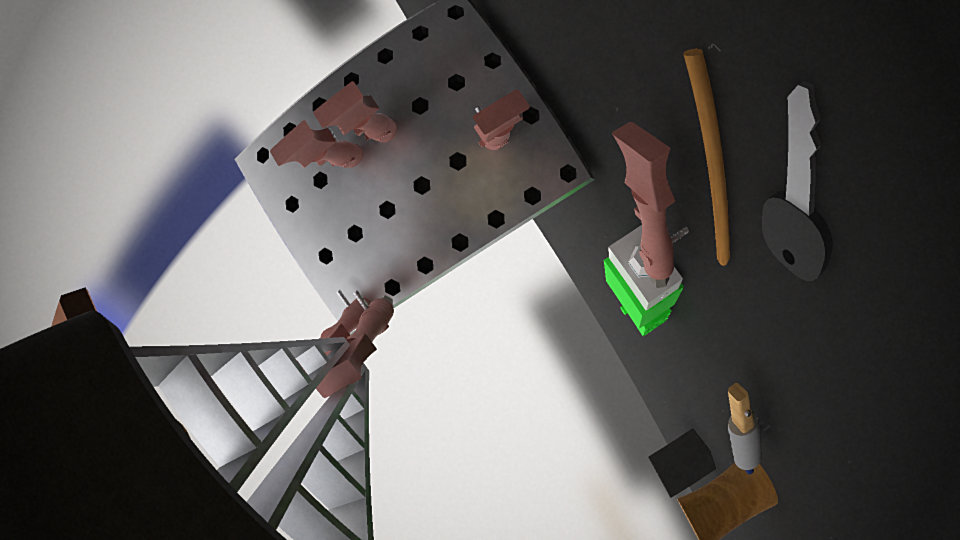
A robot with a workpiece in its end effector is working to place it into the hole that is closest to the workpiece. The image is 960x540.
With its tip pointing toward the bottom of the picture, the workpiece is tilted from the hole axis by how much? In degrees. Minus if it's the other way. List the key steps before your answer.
Tip at [386, 302]
50 mm back along its center line: [354, 350]
If it were straight, that would be at [351, 346]
The difference has a component of 3.4 px toward the bottom of the picture
At about 2.71 px/mm, that's 3.4 / 2.71 = 1.3 mm
Its tail end leans asin(1.3 / 50) = 1° that way, so its tip points toward the top of the picture
So: -1
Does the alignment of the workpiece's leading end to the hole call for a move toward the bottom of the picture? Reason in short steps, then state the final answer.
Tip at [386, 302], hole at [392, 287]
Gap along the axis ≈ 8.7 mm
Pushed straight in, it lands at [391, 296]
Its miss has a component of 9.1 px toward the bottom of the picture
Scale that way ≈ 2.0 px/mm
Offset = 9.1 / 2.0 = 4.6 mm
So: No
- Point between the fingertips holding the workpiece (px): [350, 357]
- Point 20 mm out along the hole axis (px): [381, 299]
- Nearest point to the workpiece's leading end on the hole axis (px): [387, 292]
